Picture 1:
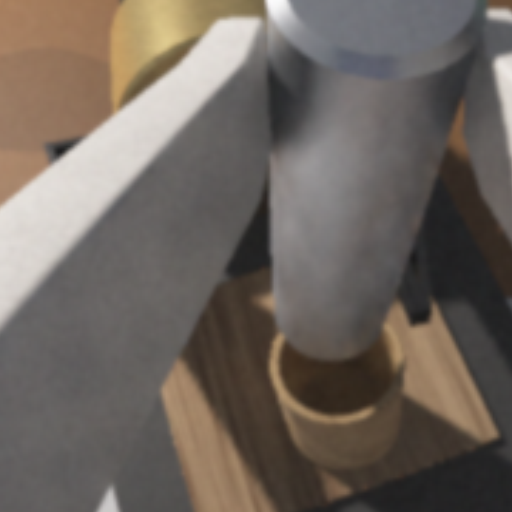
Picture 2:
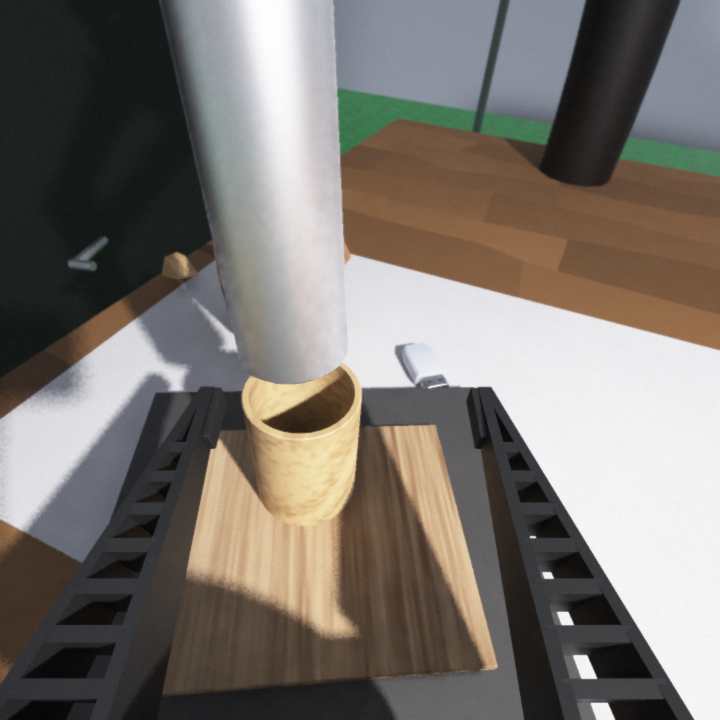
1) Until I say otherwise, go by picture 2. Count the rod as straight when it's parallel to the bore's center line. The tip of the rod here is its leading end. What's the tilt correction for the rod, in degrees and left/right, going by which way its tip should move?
3° left
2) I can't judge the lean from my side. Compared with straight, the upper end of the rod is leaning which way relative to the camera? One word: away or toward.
away
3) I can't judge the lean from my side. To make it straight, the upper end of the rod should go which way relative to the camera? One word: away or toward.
toward
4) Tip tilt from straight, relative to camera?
8° toward the camera.
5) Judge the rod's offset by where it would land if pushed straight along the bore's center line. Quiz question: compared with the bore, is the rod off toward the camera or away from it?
Toward it
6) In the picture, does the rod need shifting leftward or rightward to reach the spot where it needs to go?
It needs shifting rightward.
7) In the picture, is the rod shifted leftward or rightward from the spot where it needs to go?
It's shifted leftward.
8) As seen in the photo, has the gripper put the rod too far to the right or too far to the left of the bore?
It has put it too far to the left.
